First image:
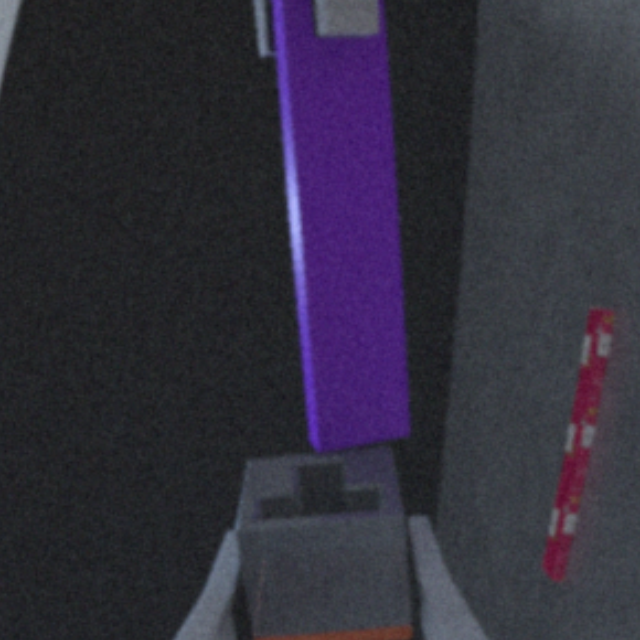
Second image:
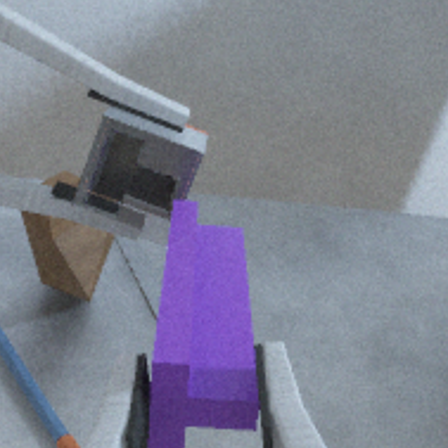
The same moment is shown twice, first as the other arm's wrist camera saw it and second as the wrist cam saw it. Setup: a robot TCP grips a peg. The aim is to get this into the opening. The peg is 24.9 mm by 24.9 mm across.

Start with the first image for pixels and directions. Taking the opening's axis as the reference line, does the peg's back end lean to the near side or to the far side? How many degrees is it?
far side, 2.0°

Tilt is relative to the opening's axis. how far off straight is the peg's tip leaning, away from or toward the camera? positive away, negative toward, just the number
-2.0°

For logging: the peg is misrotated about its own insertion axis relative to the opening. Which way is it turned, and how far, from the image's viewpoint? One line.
counterclockwise 16.6 degrees

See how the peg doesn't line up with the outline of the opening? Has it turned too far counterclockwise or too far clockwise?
counterclockwise

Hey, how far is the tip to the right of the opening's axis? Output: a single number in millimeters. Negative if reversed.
9

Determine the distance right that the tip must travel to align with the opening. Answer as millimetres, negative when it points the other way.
-9

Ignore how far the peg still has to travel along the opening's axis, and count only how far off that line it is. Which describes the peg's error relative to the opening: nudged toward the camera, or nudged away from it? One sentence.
It's nudged away from the camera.

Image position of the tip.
(350, 428)

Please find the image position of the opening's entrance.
(319, 485)

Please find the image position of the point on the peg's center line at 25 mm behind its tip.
(343, 340)

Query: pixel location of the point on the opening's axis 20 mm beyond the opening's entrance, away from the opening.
(310, 407)

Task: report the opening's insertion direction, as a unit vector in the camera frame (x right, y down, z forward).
[0.08, 0.93, 0.36]

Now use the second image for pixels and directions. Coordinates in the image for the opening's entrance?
(135, 182)

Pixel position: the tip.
(206, 235)

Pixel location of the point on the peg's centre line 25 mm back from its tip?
(206, 262)

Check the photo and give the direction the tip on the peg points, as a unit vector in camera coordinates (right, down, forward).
[-0.06, -0.36, 0.93]

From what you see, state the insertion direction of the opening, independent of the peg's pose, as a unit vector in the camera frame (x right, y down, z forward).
[-0.03, -0.34, 0.94]

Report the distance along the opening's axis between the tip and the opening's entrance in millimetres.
1 mm

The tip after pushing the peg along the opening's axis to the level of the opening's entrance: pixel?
(206, 234)

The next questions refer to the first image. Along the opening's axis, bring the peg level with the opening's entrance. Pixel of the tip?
(350, 432)
